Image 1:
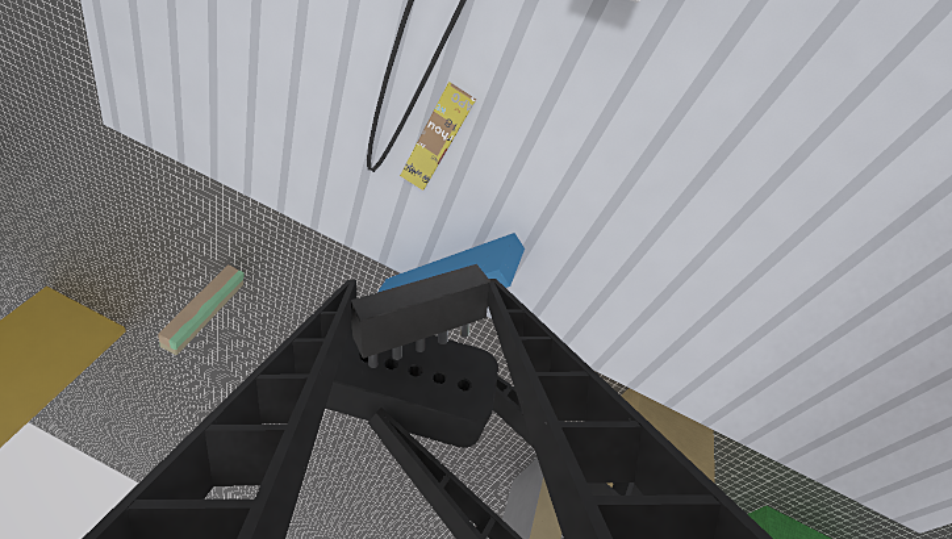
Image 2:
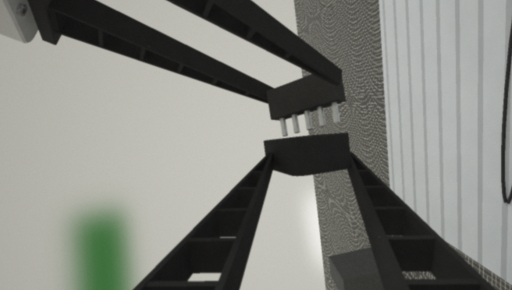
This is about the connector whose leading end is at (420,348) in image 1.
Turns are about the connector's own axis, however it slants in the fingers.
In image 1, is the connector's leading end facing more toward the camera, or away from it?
Away
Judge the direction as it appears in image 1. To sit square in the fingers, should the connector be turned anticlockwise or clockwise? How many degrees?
Clockwise, 24 degrees
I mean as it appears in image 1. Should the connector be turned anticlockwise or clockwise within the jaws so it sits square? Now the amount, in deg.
Clockwise, 24 degrees
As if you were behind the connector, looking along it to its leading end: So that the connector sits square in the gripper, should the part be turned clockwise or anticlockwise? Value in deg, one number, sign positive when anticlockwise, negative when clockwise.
-24
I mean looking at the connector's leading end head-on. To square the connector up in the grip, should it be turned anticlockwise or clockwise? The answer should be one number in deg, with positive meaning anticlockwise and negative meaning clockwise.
24
